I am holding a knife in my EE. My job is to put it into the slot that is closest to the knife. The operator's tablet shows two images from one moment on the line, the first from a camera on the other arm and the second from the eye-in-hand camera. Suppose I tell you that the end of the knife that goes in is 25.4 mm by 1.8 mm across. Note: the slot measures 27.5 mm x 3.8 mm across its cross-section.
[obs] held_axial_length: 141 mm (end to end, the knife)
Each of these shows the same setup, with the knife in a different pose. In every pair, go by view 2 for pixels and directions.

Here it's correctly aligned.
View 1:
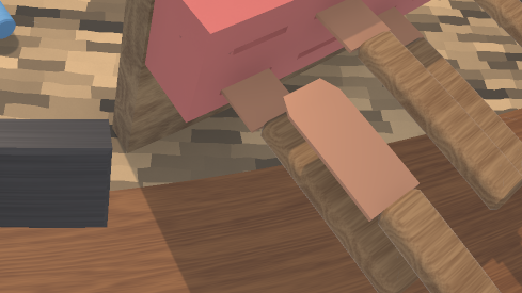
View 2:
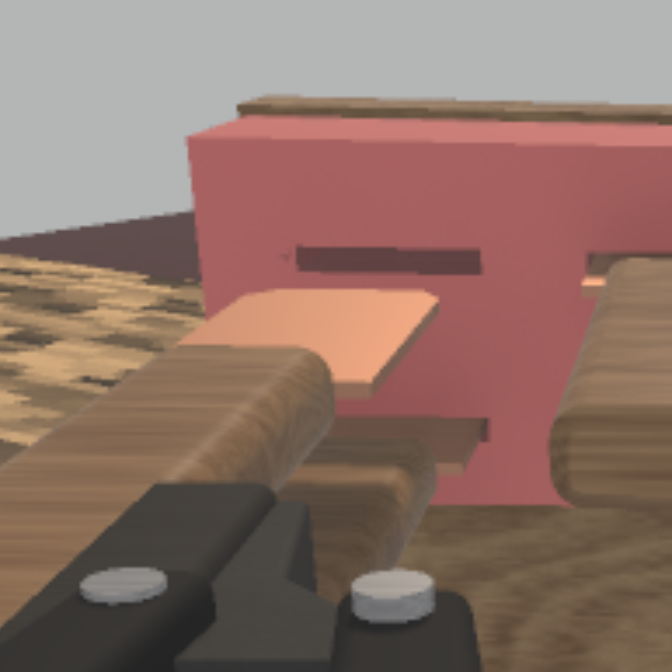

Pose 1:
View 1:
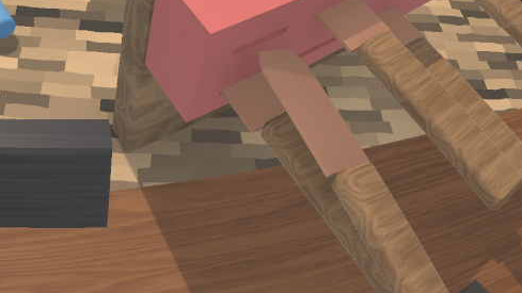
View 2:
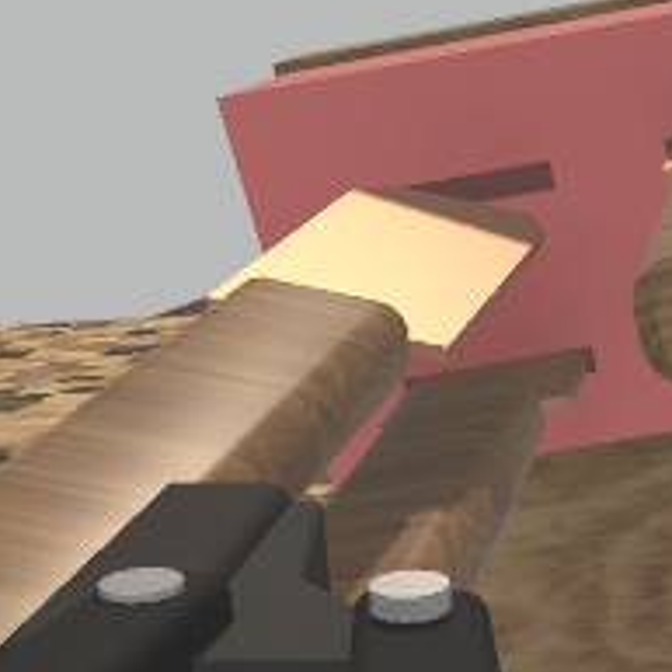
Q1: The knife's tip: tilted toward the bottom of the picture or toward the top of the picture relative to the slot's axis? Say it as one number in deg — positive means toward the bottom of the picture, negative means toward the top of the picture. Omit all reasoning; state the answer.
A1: -4

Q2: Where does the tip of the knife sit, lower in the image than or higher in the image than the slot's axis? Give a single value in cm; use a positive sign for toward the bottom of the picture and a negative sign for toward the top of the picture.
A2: 0.0

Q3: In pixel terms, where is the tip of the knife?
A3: (463, 202)

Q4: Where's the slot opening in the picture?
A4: (454, 192)

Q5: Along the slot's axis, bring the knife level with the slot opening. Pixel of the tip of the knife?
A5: (471, 195)

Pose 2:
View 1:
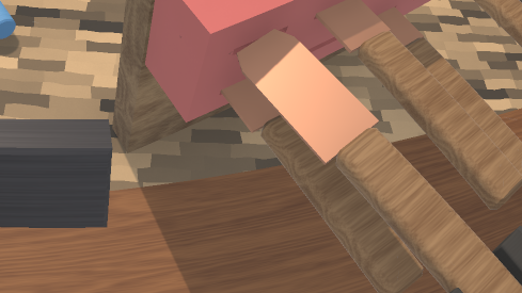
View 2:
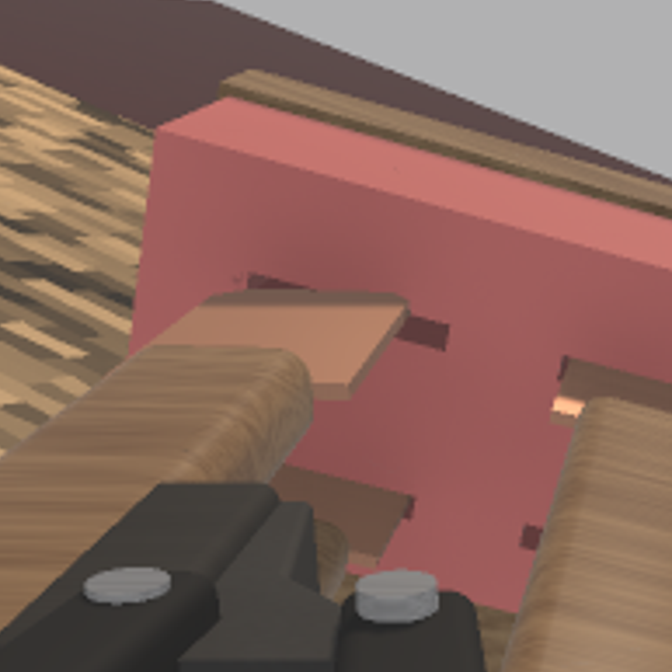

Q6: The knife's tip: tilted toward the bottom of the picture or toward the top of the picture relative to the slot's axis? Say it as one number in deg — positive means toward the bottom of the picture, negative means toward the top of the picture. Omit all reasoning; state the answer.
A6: 2

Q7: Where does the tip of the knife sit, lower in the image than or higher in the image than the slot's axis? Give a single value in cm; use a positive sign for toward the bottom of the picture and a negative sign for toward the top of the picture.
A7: -0.3

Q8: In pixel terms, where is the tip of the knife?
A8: (322, 293)

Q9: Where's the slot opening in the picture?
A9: (348, 312)

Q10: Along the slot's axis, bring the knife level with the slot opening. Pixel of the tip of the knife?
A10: (323, 292)

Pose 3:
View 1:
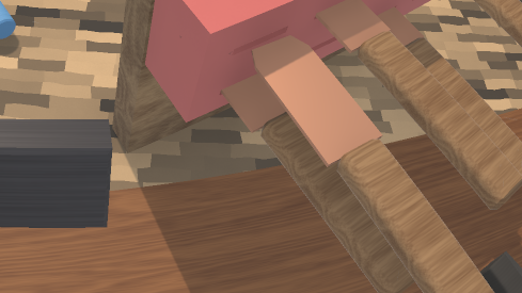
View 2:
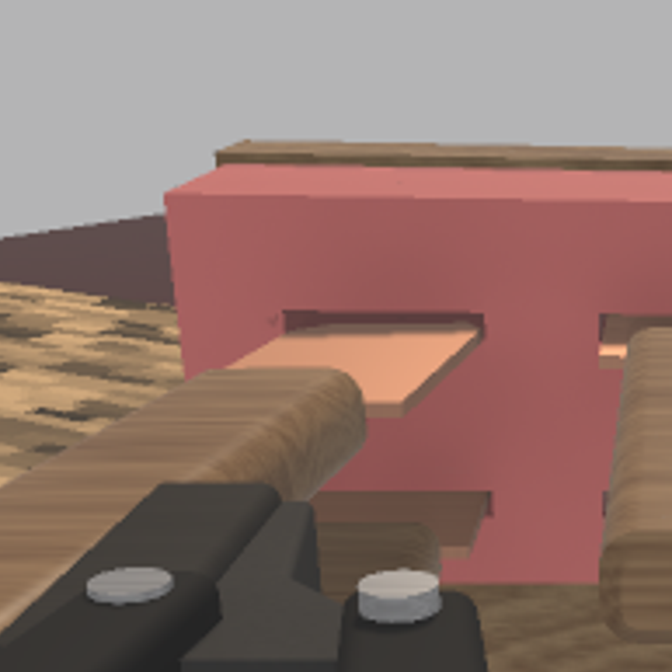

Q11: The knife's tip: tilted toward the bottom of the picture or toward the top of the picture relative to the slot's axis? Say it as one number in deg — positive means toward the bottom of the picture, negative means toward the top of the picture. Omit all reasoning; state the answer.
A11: 2

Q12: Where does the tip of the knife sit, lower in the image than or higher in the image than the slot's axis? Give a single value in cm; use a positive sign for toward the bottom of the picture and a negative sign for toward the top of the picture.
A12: 0.0

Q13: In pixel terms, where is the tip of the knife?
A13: (399, 326)

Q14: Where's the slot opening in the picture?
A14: (384, 325)

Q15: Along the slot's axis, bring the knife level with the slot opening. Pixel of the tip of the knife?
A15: (403, 322)
